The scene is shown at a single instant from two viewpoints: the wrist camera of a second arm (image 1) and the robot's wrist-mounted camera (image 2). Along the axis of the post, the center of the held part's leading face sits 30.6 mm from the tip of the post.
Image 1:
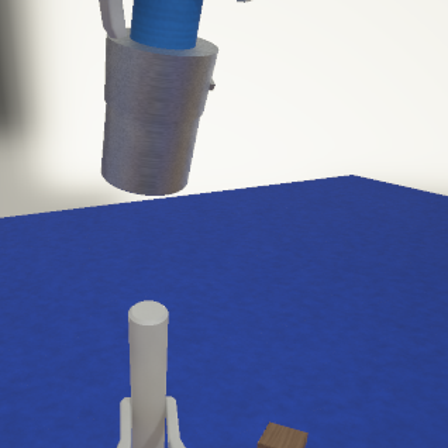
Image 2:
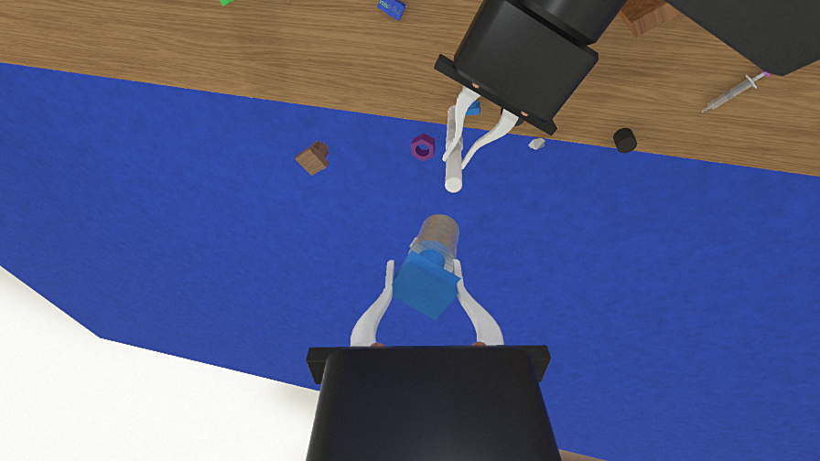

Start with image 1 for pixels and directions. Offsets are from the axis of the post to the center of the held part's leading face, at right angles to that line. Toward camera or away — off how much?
15.1 mm away from the camera.
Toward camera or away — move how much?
15.1 mm toward the camera.
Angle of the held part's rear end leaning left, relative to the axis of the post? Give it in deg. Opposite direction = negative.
-8
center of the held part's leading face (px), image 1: x=144, y=176
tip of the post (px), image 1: x=148, y=310
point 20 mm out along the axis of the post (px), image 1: x=148, y=244
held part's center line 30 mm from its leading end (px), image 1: x=162, y=41
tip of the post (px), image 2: x=453, y=185
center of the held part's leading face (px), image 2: x=440, y=230
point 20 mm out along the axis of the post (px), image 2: x=453, y=201
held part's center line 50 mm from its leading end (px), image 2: x=423, y=286
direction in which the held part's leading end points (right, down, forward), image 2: [0.23, -0.50, 0.83]
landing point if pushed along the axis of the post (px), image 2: x=442, y=203
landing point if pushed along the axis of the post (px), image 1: x=144, y=279
